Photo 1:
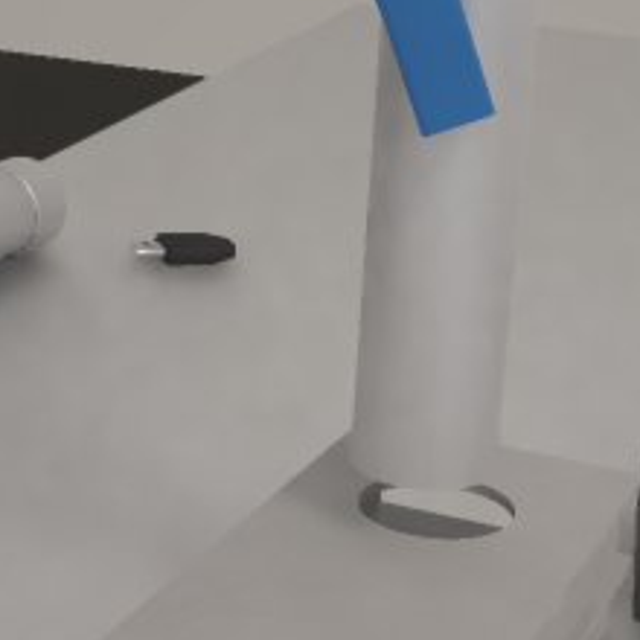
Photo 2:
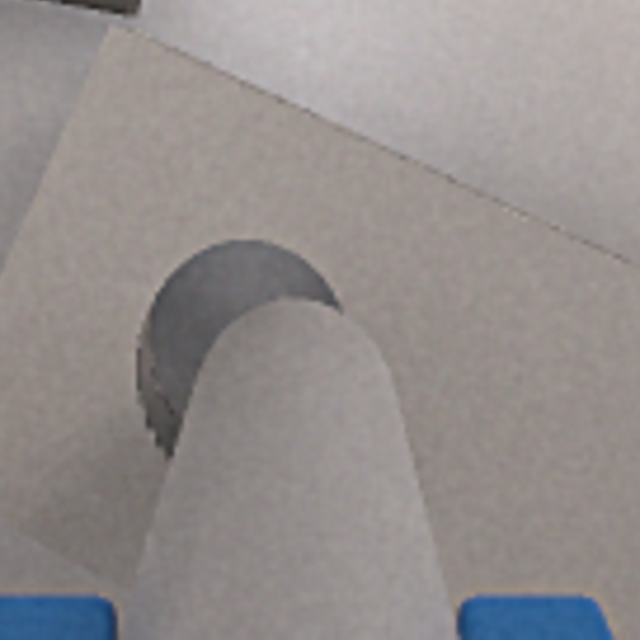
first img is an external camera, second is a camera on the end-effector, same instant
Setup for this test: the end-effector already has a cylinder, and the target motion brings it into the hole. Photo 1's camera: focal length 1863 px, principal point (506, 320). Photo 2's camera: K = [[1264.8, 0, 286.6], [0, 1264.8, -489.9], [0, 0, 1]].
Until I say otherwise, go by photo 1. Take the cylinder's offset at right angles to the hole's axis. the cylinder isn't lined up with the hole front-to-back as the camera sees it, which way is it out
forward, toward the camera
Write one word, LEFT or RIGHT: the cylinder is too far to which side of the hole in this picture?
LEFT
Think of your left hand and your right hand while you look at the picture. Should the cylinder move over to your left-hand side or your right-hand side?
It should move over to the right-hand side.
